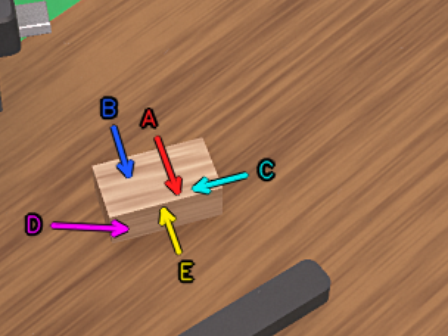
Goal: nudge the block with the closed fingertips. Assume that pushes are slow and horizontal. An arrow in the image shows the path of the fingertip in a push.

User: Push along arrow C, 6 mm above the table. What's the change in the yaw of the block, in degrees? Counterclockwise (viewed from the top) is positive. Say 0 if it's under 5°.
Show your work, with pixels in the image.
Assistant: The push goes from [245, 175] to [195, 188].
In the image, it goes mostly left.
The center of mass is at [157, 190]. Projected to the push's height, it's at [158, 198].
The push's line passes through the center of mass.
Pushing left, through the center of mass, slides it with almost no turn.
Answer: 0
